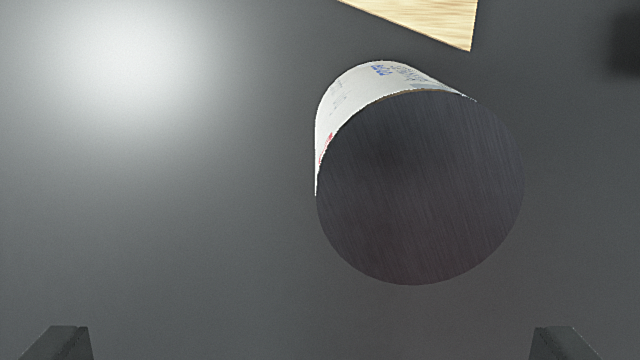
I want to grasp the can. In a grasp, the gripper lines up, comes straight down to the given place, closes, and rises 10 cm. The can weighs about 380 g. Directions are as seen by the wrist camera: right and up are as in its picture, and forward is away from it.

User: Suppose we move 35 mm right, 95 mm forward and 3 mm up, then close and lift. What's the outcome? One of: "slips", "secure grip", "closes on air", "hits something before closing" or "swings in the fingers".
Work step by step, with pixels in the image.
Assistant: Open fingertips: (288, 259) and (509, 260)
Their height above the table: 90 mm
Way in: clear.
The fingers overlap it by 20 mm from their tips.
They meet a corner or a slope.
That's too steep for friction to hold.
Answer: slips

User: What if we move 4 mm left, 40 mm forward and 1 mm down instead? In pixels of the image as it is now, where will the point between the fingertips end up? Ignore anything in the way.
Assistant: (300, 306)

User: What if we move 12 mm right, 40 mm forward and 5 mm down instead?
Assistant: (354, 319)

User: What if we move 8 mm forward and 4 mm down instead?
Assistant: (313, 355)
